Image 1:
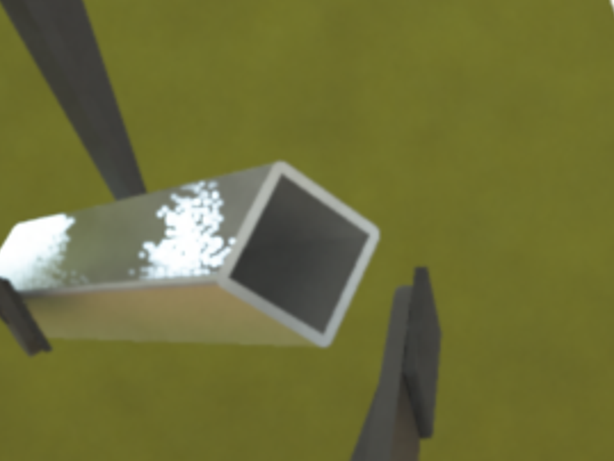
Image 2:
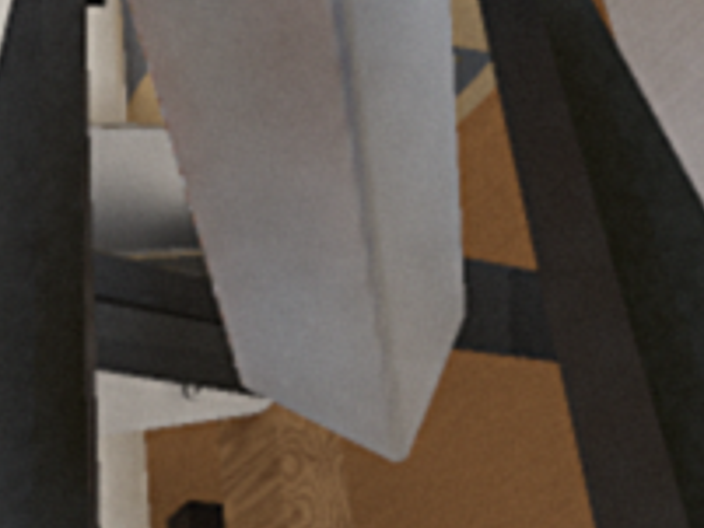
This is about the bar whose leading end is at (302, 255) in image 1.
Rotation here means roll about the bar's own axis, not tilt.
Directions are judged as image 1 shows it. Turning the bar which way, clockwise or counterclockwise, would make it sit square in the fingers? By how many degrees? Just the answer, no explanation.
30 deg clockwise
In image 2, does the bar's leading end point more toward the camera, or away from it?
away
